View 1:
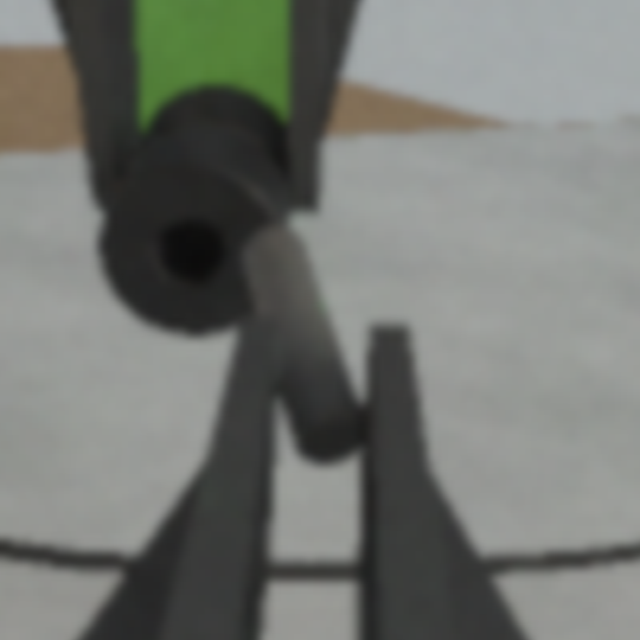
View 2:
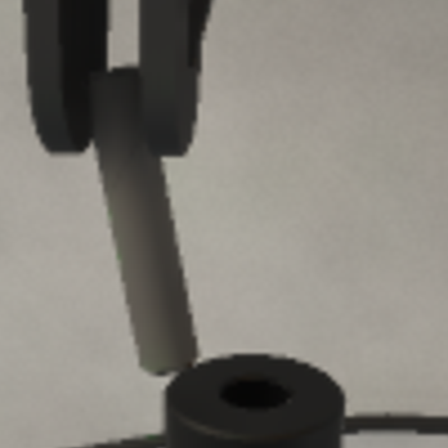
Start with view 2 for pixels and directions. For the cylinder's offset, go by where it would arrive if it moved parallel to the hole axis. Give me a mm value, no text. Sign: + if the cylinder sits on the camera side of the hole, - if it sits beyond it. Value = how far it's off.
1.3

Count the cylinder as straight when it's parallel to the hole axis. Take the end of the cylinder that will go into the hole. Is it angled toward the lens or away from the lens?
Toward the lens

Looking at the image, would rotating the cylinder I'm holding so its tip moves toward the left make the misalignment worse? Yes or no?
No

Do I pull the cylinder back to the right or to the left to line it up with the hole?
right
